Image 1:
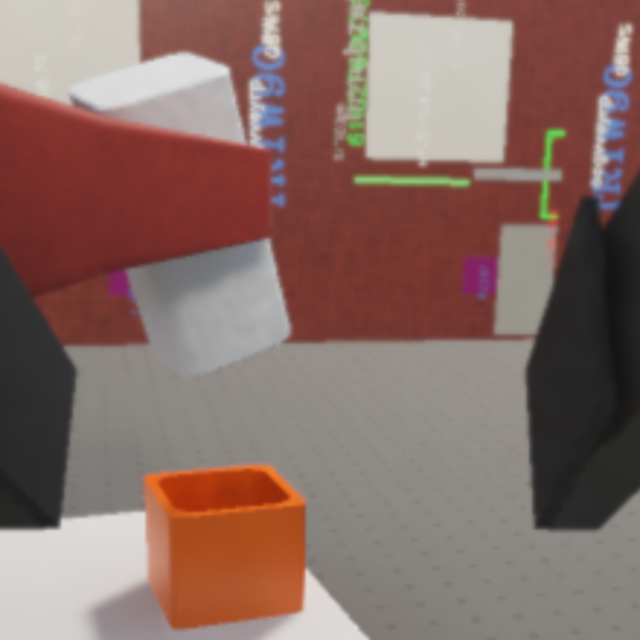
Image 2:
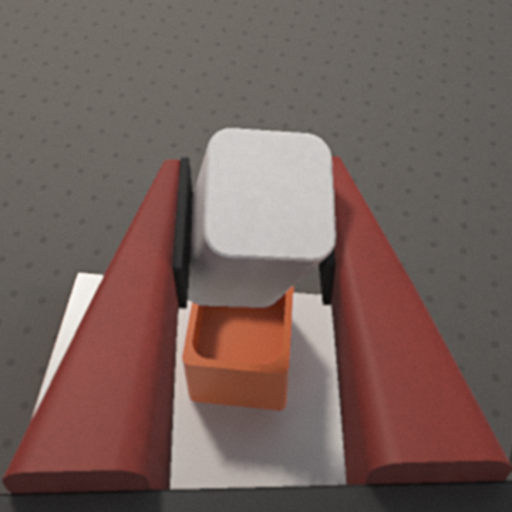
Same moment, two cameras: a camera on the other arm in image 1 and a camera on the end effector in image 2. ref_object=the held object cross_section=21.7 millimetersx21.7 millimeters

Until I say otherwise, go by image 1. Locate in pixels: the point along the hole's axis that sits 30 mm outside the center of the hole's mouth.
(221, 331)

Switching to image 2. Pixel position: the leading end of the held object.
(232, 254)

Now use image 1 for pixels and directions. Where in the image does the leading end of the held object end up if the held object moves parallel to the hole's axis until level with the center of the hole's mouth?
(221, 487)

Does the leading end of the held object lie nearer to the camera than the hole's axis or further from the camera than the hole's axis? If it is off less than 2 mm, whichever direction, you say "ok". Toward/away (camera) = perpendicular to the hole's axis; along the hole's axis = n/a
ok

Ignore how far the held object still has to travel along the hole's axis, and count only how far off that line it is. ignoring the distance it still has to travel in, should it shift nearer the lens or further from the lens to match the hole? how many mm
nearer the lens, 1 mm

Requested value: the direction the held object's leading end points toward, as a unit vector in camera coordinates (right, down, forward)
[0.16, 0.81, 0.56]

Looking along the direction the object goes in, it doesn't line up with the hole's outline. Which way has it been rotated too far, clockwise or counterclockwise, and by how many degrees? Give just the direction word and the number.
counterclockwise 7

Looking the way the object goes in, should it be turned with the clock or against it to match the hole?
With it

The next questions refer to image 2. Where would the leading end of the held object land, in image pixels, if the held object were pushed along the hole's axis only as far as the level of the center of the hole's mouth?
(235, 316)

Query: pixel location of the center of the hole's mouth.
(240, 316)

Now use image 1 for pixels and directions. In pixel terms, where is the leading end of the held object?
(219, 339)

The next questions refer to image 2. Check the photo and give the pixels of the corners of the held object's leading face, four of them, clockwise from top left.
(188, 205), (277, 210), (278, 306), (182, 302)

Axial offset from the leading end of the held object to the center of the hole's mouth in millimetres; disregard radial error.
28 mm

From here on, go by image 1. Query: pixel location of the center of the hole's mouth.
(222, 489)

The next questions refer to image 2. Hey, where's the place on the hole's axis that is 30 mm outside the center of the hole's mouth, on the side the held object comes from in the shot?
(237, 250)

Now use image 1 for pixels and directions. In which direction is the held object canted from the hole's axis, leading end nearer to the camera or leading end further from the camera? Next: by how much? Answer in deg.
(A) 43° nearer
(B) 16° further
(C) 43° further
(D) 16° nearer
B

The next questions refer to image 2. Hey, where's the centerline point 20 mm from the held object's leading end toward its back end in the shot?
(246, 231)

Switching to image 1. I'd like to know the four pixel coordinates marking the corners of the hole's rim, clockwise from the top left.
(153, 477), (262, 467), (296, 501), (177, 514)

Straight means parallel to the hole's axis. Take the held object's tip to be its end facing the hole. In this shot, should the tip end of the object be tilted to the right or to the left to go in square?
It should be tilted to the left.

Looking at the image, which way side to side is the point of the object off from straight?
Right

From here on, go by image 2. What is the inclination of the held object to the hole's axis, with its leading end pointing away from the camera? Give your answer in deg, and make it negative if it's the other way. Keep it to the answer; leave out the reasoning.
19

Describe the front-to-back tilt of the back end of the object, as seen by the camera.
Leaning toward the camera
